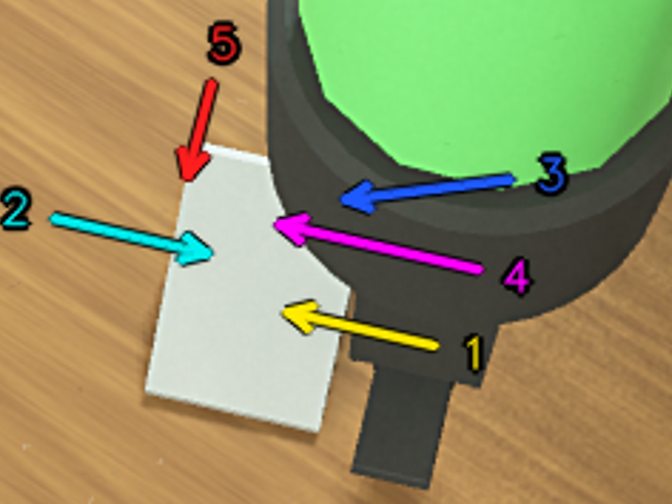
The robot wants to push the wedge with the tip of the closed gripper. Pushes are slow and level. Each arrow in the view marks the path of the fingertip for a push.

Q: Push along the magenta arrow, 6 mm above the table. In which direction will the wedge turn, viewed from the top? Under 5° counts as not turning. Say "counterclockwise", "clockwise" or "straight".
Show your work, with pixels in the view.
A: The push goes from [478, 269] to [280, 224].
In the view, it goes mostly left.
The center of mass is at [264, 268]. Projected to the push's height, it's at [264, 276].
The push's line passes above the center of mass.
Pushing left, above the center of mass, turns it counterclockwise.
Answer: counterclockwise
